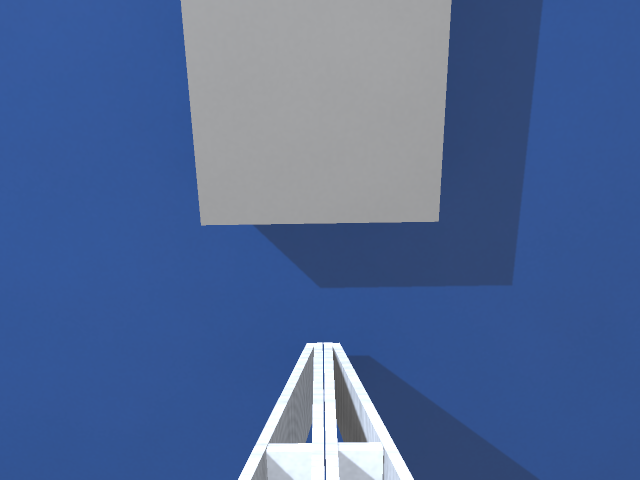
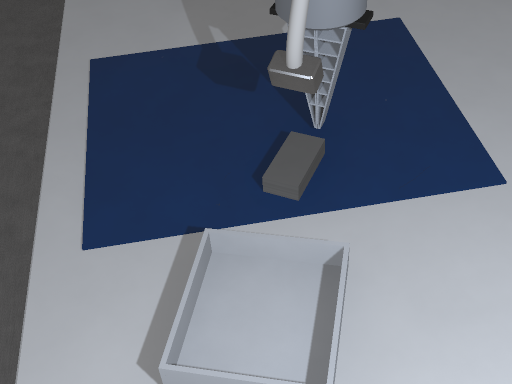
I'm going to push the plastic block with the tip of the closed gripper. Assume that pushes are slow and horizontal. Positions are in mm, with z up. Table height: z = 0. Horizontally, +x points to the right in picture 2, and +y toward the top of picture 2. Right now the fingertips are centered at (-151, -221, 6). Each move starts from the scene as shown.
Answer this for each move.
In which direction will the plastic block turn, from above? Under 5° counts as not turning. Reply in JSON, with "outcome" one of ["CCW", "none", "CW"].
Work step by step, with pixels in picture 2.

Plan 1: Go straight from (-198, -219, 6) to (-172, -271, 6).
Center of mass: (294, 164)
Path: (272, 124) to (300, 157)
Looking along the push, its line passes 11 mm left of the center of mass.
Pushing on the left turns it clockwise.
Answer: {"outcome": "CW"}

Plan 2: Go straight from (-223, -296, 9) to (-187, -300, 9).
Center of mass: (294, 164)
Path: (247, 175) to (286, 176)
Looking along the push, its line passes 16 mm right of the center of mass.
Pushing on the right turns it counterclockwise.
Answer: {"outcome": "CCW"}

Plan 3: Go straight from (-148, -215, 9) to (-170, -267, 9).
Center of mass: (294, 164)
Path: (322, 118) to (302, 152)
The line of the push goes through the center of mass.
That leaves almost no lever to turn it.
Answer: {"outcome": "none"}

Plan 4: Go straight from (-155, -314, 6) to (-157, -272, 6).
Center of mass: (294, 164)
Path: (322, 187) to (316, 157)
Looking along the push, its line passes 22 mm right of the center of mass.
Pushing on the right turns it counterclockwise.
Answer: {"outcome": "CCW"}

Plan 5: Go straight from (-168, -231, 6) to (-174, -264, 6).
Center of mass: (294, 164)
Path: (303, 130) to (298, 152)
The line of the push goes through the center of mass.
That leaves almost no lever to turn it.
Answer: {"outcome": "none"}

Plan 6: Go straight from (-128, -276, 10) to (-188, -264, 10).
Center of mass: (294, 164)
Path: (347, 155) to (283, 150)
Looking along the push, its line passes 18 mm right of the center of mass.
Pushing on the right turns it counterclockwise.
Answer: {"outcome": "CCW"}
